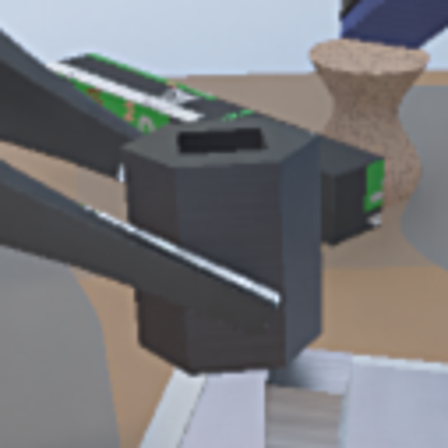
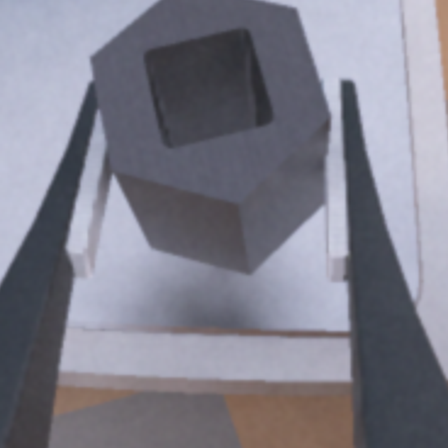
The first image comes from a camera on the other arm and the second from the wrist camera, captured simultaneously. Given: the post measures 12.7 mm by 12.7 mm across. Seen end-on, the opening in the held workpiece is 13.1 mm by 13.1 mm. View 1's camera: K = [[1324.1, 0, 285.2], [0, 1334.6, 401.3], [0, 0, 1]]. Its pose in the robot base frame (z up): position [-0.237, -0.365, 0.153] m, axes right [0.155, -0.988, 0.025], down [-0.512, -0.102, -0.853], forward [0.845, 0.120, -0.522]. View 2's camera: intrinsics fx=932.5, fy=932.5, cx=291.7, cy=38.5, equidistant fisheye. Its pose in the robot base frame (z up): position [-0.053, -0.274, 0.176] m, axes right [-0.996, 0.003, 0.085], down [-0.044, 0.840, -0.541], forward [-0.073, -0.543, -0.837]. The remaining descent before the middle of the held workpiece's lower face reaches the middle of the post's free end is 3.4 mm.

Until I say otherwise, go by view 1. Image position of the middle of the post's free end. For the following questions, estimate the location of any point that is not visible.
(309, 369)
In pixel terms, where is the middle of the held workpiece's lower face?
(231, 340)
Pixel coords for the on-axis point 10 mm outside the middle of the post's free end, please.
(312, 313)
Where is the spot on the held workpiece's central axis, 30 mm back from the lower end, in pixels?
(221, 155)
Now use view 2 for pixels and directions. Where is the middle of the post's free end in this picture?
(232, 115)
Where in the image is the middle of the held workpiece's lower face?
(225, 181)
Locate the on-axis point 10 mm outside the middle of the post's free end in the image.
(234, 83)
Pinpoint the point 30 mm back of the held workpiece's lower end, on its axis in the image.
(208, 94)
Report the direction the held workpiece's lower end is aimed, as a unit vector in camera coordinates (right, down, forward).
[0.00, 0.48, 0.88]
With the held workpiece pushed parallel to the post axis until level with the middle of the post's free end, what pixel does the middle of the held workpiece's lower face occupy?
(224, 190)
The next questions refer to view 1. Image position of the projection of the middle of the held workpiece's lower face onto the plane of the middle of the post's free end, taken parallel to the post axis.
(231, 358)
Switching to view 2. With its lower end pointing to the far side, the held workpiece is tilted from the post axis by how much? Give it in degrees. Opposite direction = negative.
+4
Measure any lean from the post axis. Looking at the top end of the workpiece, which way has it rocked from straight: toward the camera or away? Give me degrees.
Toward the camera, 4°
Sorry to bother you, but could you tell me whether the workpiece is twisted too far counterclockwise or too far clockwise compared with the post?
Counterclockwise
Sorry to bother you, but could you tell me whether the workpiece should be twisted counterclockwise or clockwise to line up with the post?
Clockwise
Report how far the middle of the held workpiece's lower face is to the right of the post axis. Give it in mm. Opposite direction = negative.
-1
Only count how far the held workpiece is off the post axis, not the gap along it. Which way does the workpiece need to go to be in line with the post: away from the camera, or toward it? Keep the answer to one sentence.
It needs to go away from the camera.
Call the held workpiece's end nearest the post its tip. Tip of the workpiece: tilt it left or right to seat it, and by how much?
Left by 5°
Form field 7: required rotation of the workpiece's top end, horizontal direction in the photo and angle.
Right, 5°
